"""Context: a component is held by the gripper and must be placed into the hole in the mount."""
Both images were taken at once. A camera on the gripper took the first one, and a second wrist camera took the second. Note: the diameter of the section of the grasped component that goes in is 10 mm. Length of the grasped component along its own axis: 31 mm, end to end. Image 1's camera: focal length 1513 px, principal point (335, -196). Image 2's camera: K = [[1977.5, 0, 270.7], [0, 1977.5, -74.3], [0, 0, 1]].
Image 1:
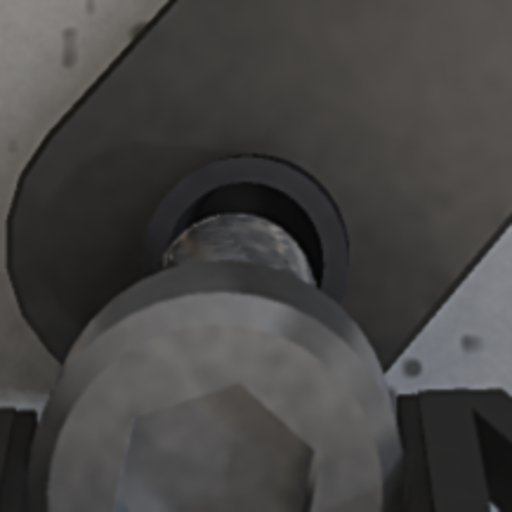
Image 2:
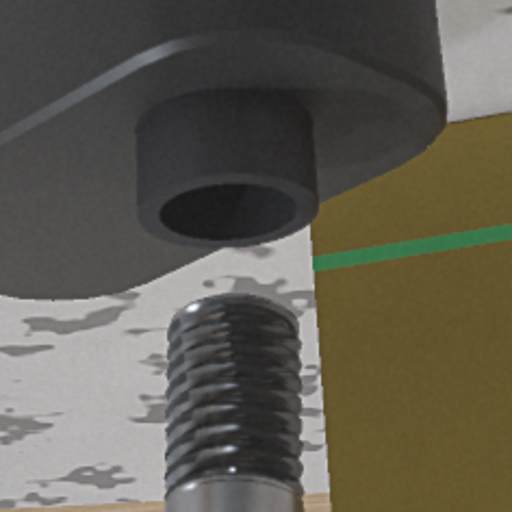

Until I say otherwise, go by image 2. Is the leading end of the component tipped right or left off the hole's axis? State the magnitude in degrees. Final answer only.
3° right

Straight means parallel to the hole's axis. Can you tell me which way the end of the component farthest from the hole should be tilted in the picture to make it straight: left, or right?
Right

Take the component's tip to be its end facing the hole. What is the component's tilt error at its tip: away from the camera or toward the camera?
The tip is off by 9° away from the camera.

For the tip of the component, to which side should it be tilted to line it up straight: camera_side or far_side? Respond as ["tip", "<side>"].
["tip", "camera_side"]

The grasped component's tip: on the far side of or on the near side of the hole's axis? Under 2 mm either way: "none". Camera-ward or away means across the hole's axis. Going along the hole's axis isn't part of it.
none

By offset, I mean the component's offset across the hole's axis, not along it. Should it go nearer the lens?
No
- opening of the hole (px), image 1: (244, 263)
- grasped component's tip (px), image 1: (234, 292)
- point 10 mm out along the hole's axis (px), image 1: (232, 279)
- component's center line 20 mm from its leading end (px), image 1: (224, 403)
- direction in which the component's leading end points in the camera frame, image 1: [-0.04, 0.06, 1.00]
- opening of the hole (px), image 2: (228, 212)
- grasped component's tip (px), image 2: (234, 325)
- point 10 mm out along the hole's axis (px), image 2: (234, 337)
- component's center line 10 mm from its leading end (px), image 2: (234, 451)
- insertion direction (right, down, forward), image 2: [-0.06, -0.85, 0.53]
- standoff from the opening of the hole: 9.3 mm
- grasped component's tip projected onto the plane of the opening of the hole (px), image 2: (228, 208)
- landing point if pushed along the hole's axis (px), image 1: (245, 276)
